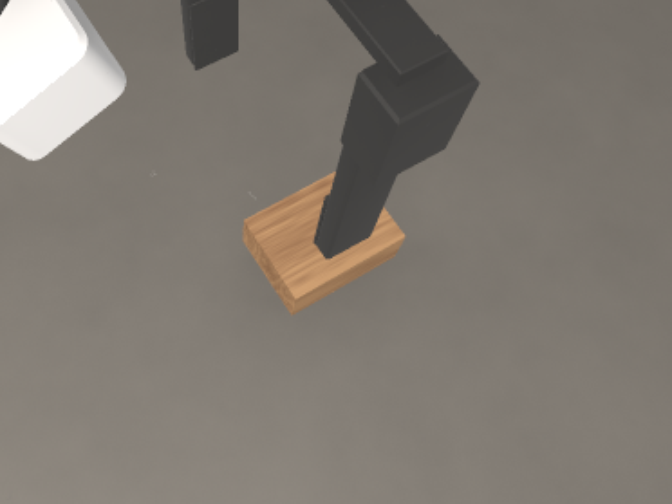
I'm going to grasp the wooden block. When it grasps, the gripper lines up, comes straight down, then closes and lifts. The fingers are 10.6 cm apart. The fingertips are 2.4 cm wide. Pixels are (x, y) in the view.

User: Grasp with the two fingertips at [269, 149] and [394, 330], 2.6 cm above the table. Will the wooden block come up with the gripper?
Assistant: No
